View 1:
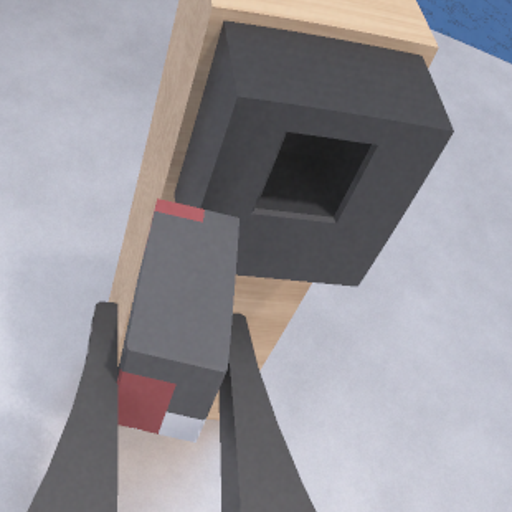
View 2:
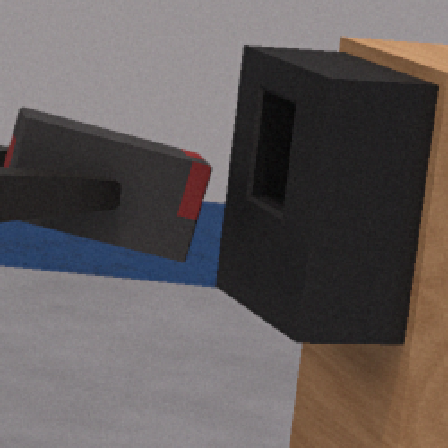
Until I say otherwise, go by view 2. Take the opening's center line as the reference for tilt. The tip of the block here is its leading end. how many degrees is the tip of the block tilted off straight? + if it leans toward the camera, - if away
+8.9°

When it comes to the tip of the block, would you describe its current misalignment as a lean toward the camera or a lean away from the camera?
Toward

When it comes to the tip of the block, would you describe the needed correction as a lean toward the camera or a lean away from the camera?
Away

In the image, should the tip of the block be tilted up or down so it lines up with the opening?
up

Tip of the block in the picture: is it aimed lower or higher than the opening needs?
lower

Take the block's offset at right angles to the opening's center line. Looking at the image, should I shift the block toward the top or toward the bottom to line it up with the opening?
Shift it toward the top of the image.

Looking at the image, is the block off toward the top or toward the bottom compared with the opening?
It's off toward the bottom of the image.

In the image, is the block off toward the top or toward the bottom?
Bottom

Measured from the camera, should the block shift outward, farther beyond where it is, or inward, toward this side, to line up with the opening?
Inward
